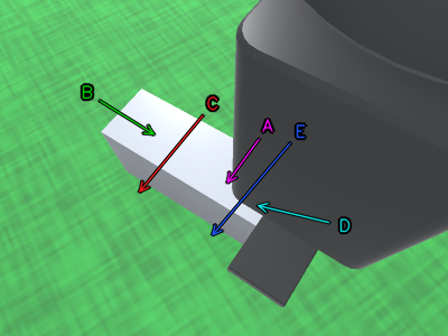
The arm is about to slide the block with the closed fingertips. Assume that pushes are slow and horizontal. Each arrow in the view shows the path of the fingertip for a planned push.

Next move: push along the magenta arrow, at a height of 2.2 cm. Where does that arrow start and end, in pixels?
From (258, 139) to (227, 182)

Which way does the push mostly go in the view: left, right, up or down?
down

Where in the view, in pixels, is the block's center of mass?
(197, 171)

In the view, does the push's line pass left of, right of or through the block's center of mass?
Right of it

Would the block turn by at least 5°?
Yes
